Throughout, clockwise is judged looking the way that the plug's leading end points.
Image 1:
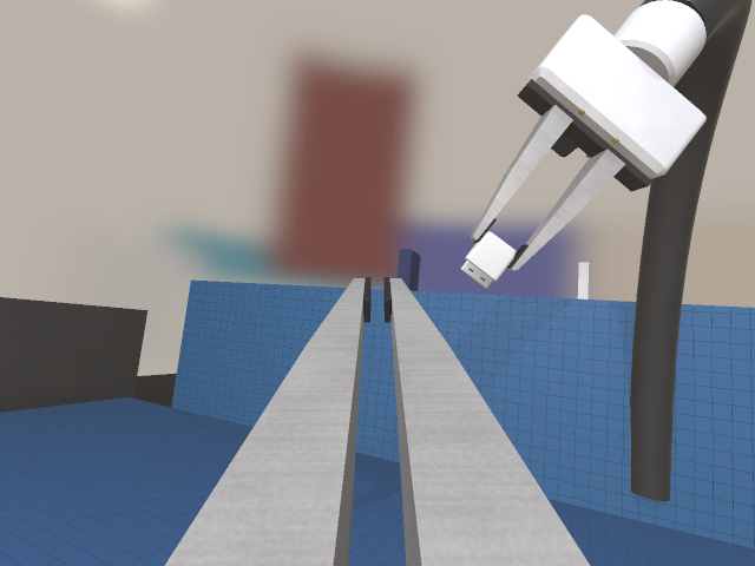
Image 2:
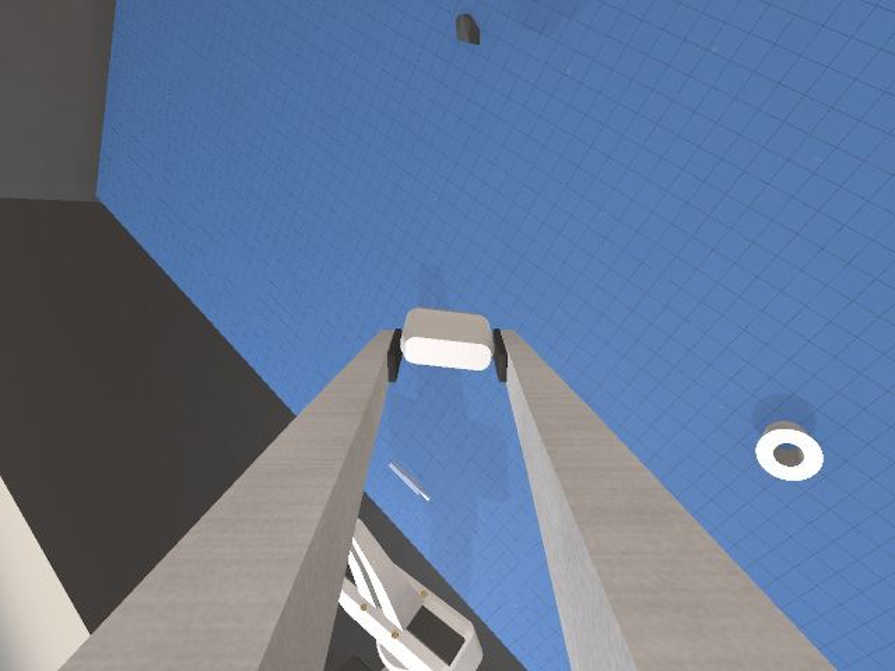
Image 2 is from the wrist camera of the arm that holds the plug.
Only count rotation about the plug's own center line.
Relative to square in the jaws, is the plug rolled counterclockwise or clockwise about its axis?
clockwise
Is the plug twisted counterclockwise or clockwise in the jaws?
clockwise
